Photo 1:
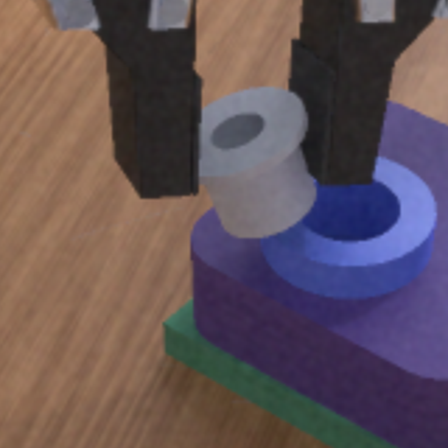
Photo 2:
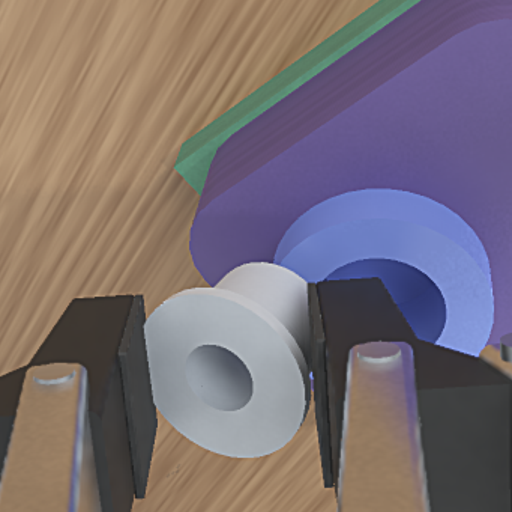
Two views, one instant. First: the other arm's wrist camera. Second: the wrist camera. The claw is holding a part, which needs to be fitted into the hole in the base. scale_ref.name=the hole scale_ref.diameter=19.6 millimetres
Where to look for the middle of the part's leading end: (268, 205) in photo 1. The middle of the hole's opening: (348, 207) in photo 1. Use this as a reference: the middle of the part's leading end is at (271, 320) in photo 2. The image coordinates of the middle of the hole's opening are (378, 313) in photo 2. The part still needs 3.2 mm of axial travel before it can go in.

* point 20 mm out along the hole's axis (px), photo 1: (353, 119)
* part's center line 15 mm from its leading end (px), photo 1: (241, 139)
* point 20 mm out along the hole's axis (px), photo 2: (374, 406)
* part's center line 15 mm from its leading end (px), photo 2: (225, 371)
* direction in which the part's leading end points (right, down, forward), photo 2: [0.45, -0.41, 0.79]
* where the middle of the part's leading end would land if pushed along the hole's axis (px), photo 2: (273, 306)
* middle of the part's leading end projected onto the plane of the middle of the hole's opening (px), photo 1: (268, 218)
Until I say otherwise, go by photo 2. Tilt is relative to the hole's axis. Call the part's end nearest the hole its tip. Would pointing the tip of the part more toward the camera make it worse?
No
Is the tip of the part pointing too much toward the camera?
No
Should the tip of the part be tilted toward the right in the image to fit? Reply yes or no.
no
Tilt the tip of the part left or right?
Left
